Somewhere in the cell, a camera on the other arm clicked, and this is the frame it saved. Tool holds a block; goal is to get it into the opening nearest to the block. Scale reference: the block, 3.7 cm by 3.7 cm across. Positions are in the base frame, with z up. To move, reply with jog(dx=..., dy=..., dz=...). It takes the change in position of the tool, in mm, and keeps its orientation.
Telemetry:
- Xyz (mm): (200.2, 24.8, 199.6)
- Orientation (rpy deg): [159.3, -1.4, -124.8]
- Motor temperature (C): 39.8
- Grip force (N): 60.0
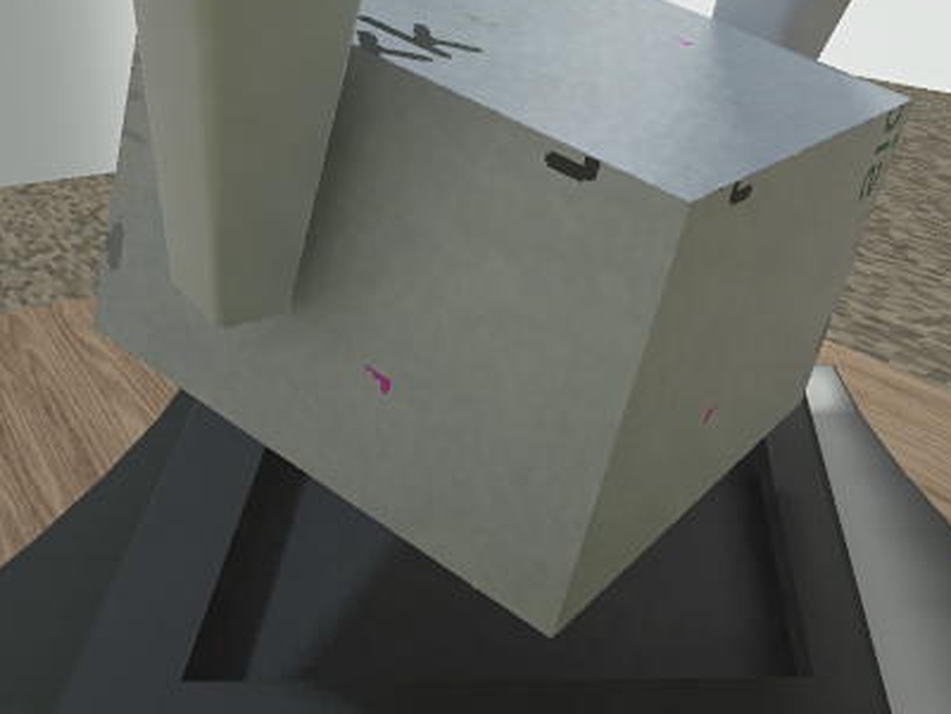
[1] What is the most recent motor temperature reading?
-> 39.8 C
